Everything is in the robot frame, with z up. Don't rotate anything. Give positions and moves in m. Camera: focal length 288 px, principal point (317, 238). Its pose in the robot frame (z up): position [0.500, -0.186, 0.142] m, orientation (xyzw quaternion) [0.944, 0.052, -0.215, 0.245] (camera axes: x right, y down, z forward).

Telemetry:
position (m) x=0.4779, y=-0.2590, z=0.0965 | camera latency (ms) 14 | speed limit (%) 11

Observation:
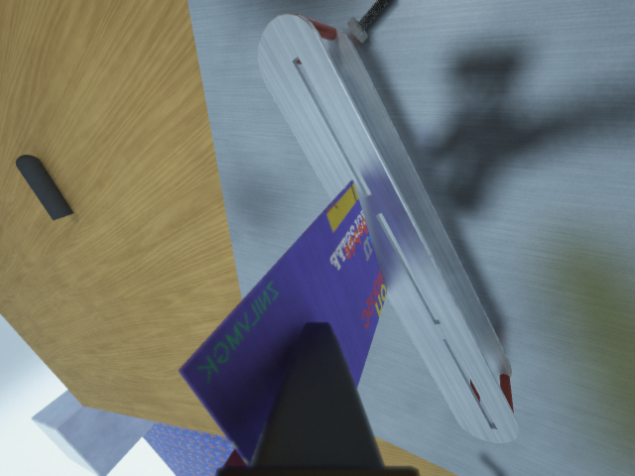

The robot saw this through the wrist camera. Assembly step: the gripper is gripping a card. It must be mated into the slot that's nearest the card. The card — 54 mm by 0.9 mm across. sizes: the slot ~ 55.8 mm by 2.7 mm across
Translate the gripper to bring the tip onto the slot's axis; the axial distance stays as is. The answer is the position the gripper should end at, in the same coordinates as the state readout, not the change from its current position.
x=0.4950, y=-0.2704, z=0.0965
